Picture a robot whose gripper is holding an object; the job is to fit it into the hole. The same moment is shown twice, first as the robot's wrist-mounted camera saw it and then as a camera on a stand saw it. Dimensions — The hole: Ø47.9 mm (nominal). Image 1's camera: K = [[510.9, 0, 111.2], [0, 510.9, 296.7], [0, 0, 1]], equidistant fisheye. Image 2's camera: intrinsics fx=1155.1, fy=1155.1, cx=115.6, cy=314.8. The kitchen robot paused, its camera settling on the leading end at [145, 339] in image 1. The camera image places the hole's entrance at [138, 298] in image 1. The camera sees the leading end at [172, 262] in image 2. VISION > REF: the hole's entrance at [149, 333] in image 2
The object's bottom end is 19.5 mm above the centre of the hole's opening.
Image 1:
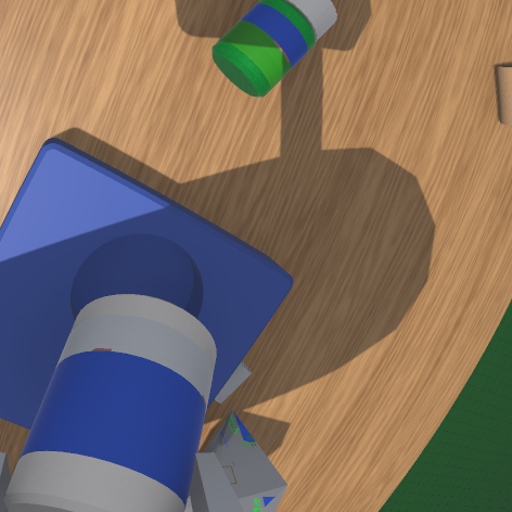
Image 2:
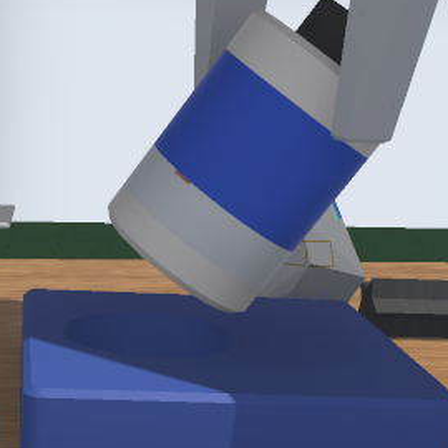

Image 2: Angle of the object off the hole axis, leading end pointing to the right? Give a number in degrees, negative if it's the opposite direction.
-33
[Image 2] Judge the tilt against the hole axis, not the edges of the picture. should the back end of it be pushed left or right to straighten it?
left
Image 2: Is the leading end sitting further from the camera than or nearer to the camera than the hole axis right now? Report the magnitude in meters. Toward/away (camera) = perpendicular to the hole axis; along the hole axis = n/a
0.0035 m further
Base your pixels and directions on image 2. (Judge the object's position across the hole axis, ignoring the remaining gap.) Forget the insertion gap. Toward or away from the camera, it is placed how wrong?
Too far away from the camera
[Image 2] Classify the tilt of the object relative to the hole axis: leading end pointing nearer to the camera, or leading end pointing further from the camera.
further
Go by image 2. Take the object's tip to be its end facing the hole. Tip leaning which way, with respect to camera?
Away from the camera.
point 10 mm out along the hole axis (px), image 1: [142, 310]
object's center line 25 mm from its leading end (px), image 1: [126, 404]
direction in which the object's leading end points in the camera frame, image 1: [0.27, -0.73, 0.63]
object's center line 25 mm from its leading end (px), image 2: [229, 189]
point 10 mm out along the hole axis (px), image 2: [152, 297]
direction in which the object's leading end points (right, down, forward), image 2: [-0.59, 0.76, 0.25]
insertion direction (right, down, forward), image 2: [-0.06, 0.97, 0.24]
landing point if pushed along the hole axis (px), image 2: [168, 331]
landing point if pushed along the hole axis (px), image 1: [137, 314]
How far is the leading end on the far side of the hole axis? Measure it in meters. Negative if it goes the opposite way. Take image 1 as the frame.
0.0057
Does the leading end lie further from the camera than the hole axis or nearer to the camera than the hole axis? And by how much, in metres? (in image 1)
0.0057 m further
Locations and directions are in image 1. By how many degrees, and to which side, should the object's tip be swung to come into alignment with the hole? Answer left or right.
28 degrees, left
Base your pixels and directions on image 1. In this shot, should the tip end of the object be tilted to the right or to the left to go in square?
It should be tilted to the left.
